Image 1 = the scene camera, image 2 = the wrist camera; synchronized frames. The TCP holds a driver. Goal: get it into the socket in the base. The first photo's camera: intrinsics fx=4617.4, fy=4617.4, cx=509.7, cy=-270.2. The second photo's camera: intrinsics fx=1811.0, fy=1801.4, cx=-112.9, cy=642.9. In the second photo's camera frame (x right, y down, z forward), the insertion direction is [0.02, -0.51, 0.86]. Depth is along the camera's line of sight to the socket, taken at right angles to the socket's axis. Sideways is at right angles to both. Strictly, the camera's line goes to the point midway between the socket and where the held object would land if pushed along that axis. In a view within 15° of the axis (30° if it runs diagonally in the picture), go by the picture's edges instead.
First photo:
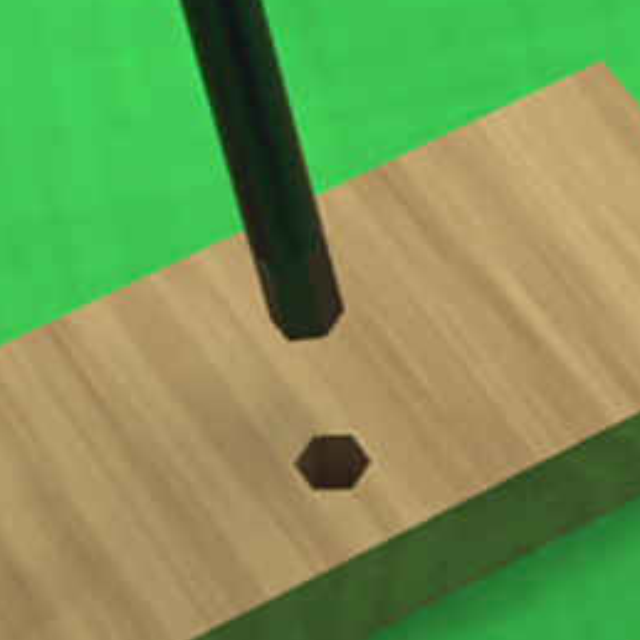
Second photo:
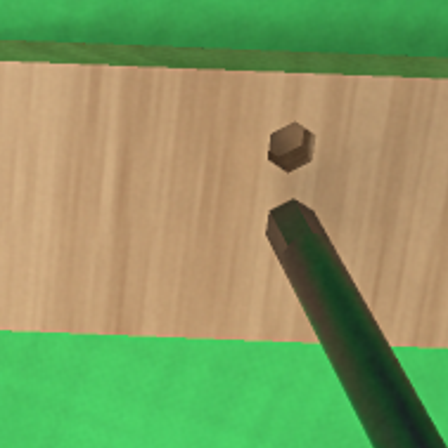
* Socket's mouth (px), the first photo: (332, 462)
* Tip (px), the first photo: (308, 318)
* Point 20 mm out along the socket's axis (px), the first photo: (321, 312)
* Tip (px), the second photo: (288, 221)
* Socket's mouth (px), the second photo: (291, 147)
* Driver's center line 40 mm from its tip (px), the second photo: (378, 388)
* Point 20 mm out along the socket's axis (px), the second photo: (321, 194)
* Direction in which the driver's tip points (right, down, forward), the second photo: [-0.06, -0.62, 0.78]
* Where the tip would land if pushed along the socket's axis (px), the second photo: (272, 191)
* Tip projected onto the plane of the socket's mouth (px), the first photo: (315, 407)
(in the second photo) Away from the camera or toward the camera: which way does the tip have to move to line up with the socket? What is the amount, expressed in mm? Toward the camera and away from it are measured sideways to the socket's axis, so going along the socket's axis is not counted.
Toward, 3.6 mm
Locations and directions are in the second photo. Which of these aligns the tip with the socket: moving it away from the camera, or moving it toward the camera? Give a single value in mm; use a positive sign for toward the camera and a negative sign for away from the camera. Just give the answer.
3.6
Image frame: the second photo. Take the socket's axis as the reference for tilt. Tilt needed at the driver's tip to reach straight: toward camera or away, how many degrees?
Away, 8.9°
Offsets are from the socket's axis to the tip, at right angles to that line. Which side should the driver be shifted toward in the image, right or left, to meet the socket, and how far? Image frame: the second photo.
Right, 4.7 mm
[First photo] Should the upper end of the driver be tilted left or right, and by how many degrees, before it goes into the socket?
Right, 7.6 degrees
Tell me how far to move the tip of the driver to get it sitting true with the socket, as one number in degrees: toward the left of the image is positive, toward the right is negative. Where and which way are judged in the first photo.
7.6°
